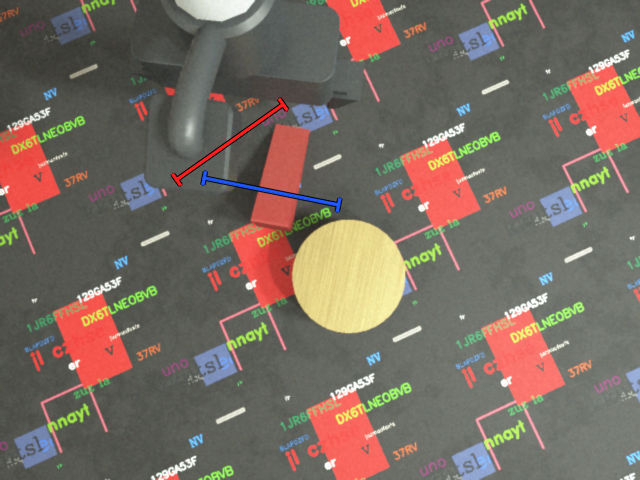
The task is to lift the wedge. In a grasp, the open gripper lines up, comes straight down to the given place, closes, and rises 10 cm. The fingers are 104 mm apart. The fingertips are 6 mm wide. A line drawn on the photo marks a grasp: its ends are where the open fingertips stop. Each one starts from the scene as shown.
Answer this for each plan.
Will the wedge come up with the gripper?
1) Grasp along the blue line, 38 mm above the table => No.
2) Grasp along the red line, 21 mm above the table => No.
